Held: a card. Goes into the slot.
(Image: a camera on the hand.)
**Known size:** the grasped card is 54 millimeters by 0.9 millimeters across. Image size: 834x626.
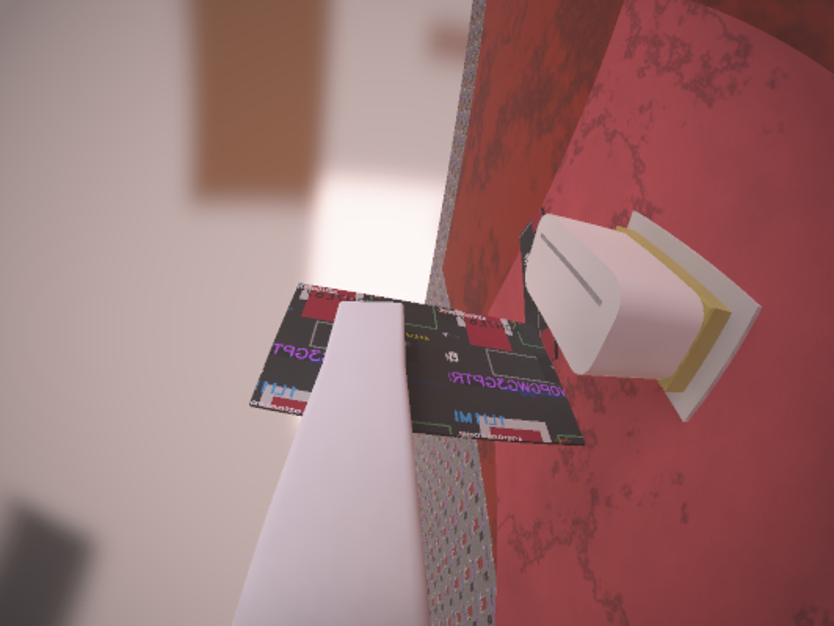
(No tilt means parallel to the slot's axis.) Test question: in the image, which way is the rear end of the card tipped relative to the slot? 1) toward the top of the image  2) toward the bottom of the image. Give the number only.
1

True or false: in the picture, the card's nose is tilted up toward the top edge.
False

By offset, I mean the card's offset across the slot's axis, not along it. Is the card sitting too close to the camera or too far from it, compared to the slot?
Too close

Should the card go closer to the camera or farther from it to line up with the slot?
Farther

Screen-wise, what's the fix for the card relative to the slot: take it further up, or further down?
Take it further up on the screen.

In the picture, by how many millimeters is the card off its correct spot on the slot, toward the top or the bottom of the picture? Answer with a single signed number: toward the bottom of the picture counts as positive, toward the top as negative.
+38.0 mm

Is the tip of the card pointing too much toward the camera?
No

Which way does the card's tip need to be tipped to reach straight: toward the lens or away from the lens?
Toward the lens, by 3°.
